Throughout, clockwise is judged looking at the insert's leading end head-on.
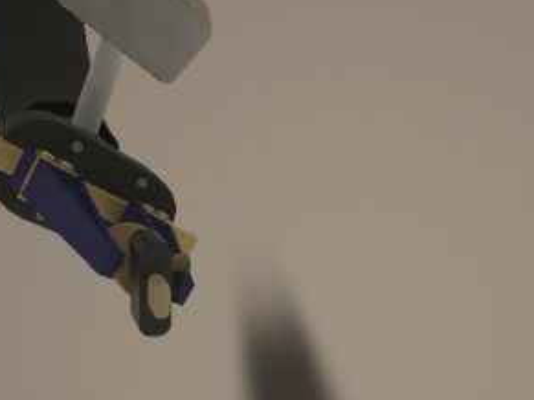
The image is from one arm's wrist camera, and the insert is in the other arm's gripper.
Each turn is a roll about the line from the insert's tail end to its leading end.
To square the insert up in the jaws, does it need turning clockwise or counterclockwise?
Clockwise
